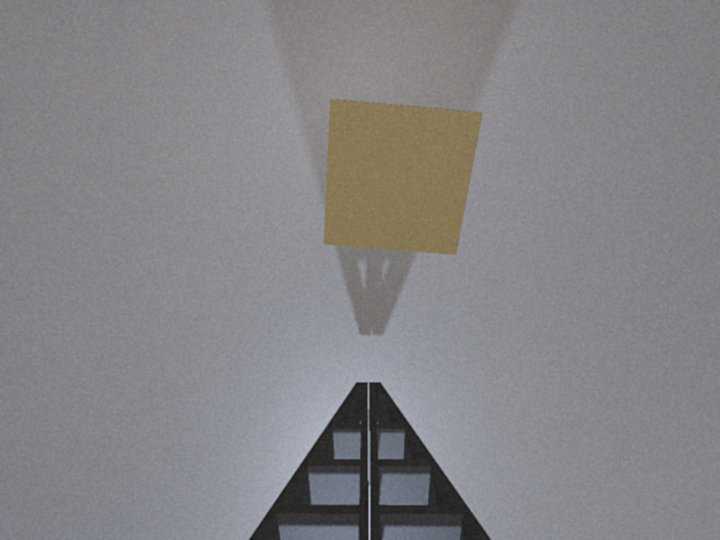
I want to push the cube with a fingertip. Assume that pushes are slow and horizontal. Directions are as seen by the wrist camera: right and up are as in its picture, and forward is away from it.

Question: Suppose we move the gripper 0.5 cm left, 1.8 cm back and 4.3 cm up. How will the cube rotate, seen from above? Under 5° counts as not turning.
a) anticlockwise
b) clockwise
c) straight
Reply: b
